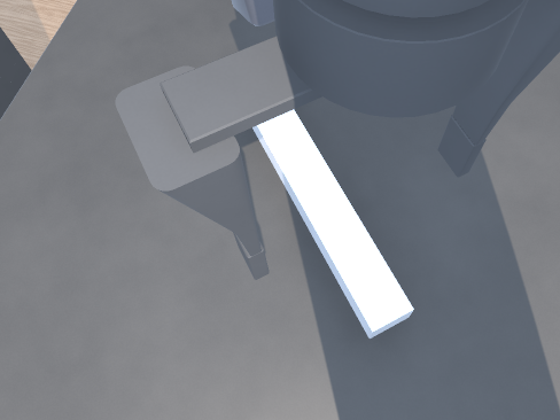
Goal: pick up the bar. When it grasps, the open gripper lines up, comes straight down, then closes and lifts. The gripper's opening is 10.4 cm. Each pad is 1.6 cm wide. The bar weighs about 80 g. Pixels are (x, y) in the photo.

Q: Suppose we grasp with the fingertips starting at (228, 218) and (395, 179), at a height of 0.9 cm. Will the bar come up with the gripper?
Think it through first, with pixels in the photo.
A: Way in: clear.
The fingers overlap it by 1.0 cm from their tips.
Width at the pads: 2.9 cm
Once gripped, the pads press on it about 5° from head-on.
Weight: about 80 g
Center of mass: (314, 191), 0.5 cm horizontally from the middle of where it's gripped
The pads can hold that.
Answer: Yes.
